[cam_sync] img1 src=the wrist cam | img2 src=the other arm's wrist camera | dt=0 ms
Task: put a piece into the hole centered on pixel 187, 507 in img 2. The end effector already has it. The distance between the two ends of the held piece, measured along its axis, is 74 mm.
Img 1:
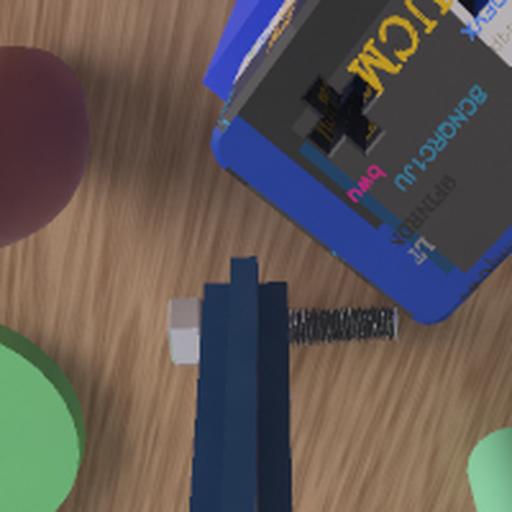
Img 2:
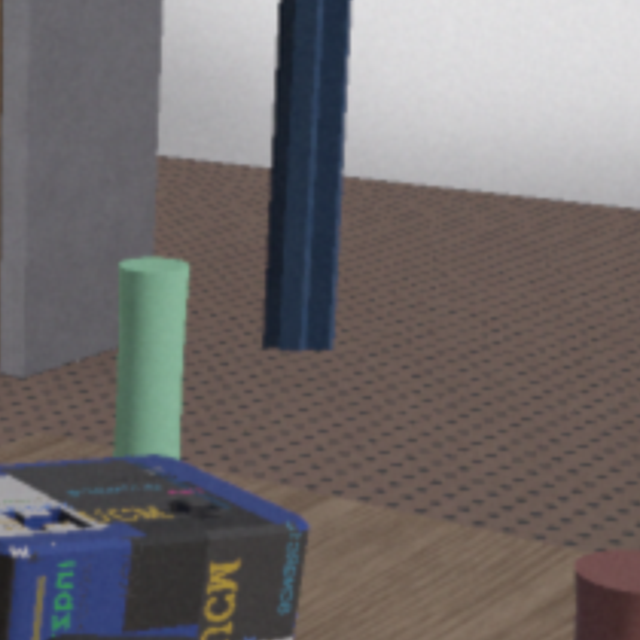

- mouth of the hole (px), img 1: (342, 116)
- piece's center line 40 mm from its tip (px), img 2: (313, 35)
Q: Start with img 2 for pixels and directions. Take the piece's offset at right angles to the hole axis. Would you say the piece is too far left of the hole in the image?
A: No
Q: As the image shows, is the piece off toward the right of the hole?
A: Yes
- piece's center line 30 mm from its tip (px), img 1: (242, 469)
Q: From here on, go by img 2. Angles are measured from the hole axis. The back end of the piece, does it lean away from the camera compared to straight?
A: Yes
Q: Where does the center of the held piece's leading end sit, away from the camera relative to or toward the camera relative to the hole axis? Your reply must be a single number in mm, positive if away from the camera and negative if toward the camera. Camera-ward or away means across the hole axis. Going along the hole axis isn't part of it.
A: 10
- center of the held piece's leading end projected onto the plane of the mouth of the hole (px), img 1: (268, 216)
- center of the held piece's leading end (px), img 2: (297, 348)
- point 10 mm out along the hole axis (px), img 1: (336, 147)
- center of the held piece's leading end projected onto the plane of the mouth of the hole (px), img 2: (276, 499)
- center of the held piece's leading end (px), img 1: (246, 294)
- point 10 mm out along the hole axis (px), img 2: (196, 435)
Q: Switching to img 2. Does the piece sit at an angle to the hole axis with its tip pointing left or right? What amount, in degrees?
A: right, 5 degrees
